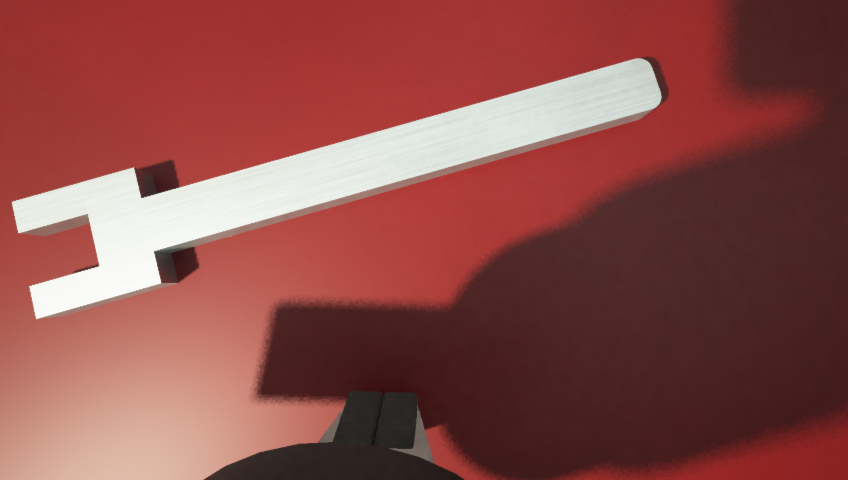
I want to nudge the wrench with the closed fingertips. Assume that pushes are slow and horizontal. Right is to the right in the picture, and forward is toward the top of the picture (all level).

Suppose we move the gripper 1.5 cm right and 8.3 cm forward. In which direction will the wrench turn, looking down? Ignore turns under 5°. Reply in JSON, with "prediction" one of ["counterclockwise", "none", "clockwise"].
{"prediction": "counterclockwise"}

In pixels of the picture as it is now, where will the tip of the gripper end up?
[442, 78]

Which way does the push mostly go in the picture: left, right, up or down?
up
